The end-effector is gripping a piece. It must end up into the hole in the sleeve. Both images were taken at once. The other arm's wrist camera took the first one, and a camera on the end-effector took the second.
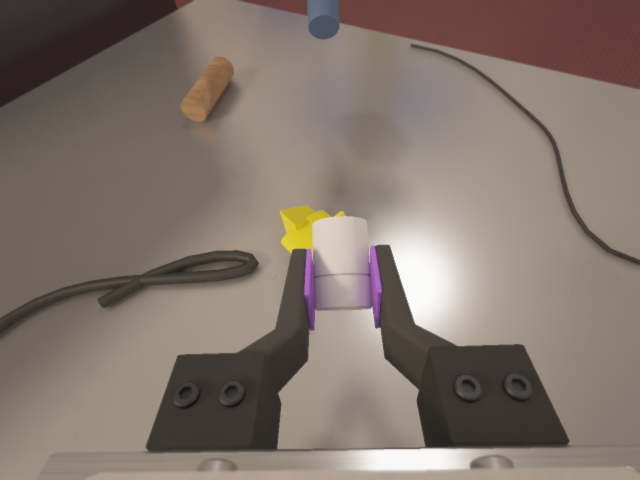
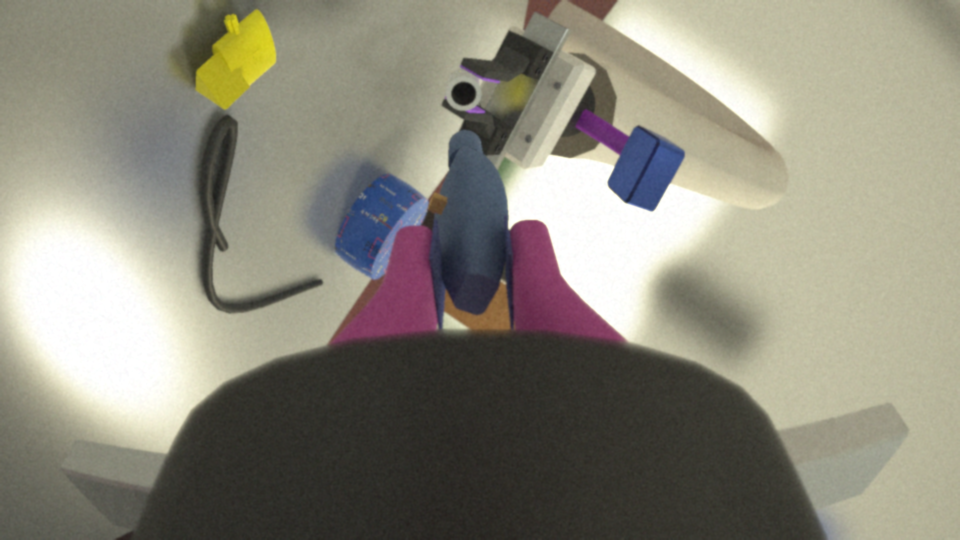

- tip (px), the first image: [323, 27]
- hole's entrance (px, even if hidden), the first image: [339, 224]
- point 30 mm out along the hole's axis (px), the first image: [334, 129]
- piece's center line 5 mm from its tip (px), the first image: [323, 14]
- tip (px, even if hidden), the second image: [464, 145]
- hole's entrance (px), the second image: [463, 93]
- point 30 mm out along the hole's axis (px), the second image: [463, 110]
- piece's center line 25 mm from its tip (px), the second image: [466, 174]
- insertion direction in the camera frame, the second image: [-0.03, -0.55, 0.84]
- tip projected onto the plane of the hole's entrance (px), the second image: [464, 98]
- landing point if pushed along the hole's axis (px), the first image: [332, 223]
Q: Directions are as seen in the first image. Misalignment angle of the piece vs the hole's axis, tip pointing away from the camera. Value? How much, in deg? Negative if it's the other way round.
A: 1
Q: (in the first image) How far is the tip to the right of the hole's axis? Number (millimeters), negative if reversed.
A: -2.0
